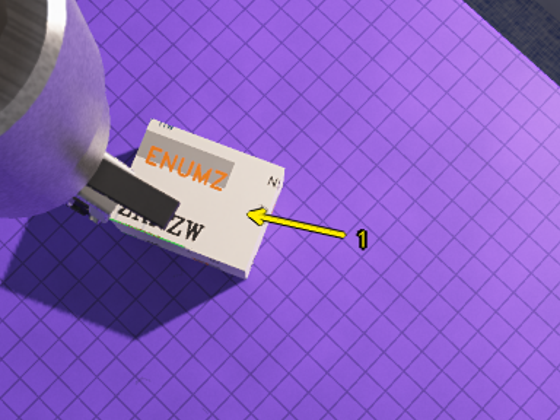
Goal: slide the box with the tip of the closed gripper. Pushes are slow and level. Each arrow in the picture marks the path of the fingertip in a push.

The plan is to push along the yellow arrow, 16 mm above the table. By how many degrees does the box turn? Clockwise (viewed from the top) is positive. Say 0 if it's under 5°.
0
